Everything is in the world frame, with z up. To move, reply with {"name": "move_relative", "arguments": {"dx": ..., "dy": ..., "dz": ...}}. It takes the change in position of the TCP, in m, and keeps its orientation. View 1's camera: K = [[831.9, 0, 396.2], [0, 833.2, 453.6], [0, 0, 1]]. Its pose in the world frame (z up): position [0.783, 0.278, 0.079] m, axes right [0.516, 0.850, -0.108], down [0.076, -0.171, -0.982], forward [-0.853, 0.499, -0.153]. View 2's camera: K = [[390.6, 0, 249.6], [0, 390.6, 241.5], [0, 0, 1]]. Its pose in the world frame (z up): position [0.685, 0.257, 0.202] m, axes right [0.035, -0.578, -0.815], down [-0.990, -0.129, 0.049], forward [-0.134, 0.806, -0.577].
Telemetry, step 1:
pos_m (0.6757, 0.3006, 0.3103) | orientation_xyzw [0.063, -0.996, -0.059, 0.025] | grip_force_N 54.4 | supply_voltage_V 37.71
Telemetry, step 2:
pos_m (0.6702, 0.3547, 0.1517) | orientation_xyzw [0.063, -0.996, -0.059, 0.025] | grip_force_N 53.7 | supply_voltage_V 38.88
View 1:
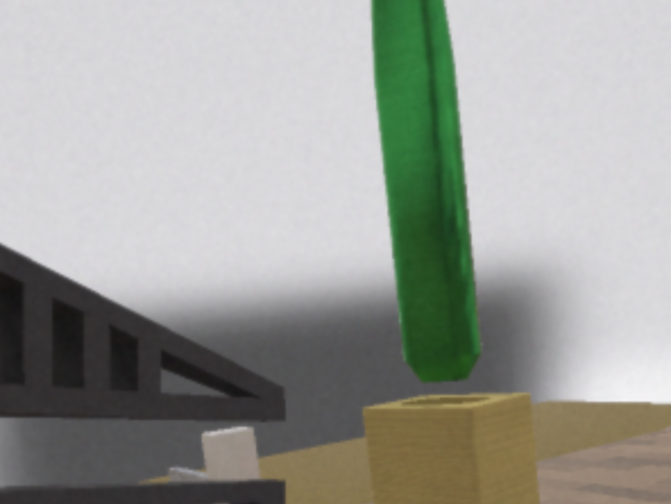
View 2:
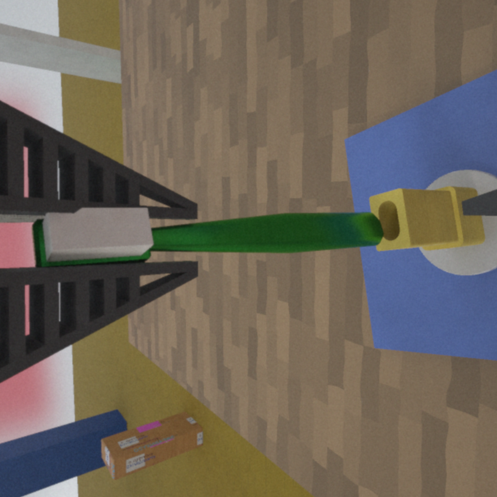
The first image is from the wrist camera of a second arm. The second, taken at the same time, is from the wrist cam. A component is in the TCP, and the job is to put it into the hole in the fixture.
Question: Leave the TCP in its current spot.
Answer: {"name": "move_relative", "arguments": {"dx": 0.0000, "dy": 0.0000, "dz": 0.0000}}

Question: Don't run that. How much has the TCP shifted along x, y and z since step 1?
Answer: (-0.0055, 0.0541, -0.1586)
